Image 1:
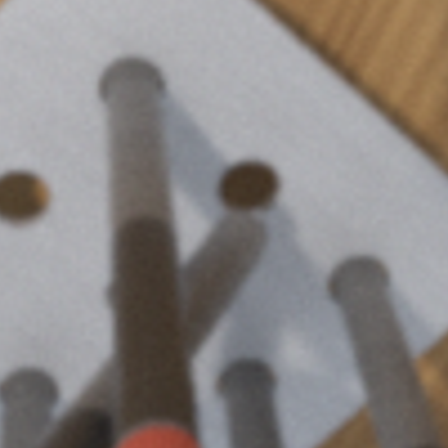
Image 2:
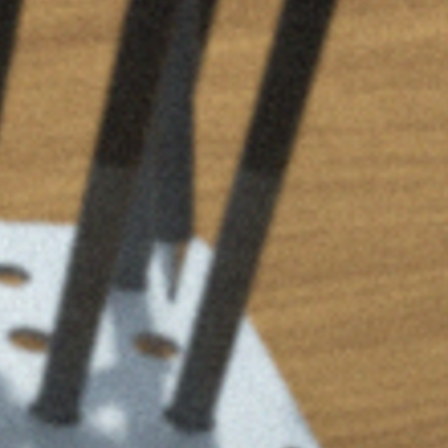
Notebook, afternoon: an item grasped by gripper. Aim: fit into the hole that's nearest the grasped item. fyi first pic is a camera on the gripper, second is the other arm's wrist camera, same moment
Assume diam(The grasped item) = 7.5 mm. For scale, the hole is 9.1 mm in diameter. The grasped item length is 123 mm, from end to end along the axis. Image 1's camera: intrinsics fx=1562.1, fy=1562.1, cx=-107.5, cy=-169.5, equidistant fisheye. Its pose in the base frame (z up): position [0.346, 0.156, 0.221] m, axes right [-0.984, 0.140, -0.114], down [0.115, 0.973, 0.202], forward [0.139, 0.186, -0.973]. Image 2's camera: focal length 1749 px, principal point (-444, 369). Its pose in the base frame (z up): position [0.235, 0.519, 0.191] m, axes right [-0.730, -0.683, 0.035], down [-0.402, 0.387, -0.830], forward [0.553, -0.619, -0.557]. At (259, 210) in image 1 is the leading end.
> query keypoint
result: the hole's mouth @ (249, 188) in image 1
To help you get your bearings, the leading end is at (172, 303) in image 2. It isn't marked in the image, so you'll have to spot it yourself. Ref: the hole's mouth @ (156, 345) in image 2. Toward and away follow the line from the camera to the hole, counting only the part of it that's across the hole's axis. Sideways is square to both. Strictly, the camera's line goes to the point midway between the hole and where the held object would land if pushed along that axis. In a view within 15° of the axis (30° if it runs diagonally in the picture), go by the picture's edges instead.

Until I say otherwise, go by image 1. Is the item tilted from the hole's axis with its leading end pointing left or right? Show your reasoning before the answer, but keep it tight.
Leading end at (259, 210)
50 mm back along its center line: (154, 356)
If it were straight, that would be at (307, 415)
The difference has a component of 136.0 px left
At about 9.68 px/mm, that's 136.0 / 9.68 = 14.0 mm
Its rear end leans asin(14.0 / 50) = 16° that way, so its leading end points right
Final answer: right
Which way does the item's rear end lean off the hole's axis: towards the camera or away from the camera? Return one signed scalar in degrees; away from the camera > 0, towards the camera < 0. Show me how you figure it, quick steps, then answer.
Leading end at (259, 210)
50 mm back along its center line: (154, 356)
If it were straight, that would be at (307, 415)
The difference has a component of 77.5 px towards the camera
At about 7.99 px/mm, that's 77.5 / 7.99 = 9.7 mm
Its rear end leans asin(9.7 / 50) = 11° that way, so its leading end points away from the camera
Final answer: -11
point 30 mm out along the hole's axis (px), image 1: (273, 292)
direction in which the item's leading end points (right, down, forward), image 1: [0.43, -0.08, 0.90]
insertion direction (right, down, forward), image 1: [0.11, -0.20, 0.97]
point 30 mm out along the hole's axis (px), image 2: (196, 196)
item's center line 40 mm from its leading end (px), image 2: (173, 74)
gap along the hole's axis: 8.6 mm
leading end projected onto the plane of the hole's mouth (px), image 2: (160, 345)
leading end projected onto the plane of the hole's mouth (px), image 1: (253, 183)
